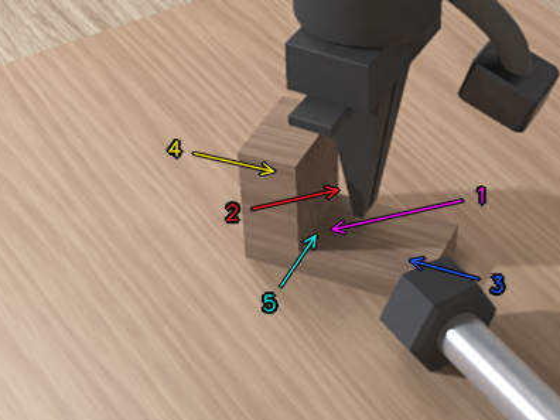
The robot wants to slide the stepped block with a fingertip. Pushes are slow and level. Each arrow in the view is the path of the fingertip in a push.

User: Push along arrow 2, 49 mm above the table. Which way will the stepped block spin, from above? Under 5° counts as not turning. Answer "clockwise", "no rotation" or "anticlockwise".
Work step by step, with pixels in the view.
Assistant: The push goes from (252, 208) to (337, 190).
In the view, it goes mostly right.
The center of mass is at (318, 204). Projected to the push's height, it's at (317, 169).
The push's line passes below the center of mass.
Pushing right, below the center of mass, turns it counterclockwise.
Answer: anticlockwise
